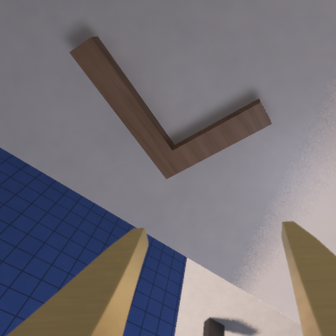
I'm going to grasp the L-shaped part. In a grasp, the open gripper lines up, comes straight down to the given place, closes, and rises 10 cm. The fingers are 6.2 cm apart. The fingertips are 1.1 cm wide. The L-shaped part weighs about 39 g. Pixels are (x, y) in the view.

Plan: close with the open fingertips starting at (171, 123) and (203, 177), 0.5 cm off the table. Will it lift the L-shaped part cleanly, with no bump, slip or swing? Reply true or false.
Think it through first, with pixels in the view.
Way in: clear.
The fingers overlap it by 0.9 cm from their tips.
Width at the pads: 2.2 cm
Once gripped, the pads press on it head-on.
Weight: about 39 g
Center of mass: (170, 122), 3.3 cm horizontally from the middle of where it's gripped
The pads can hold that.
Answer: true
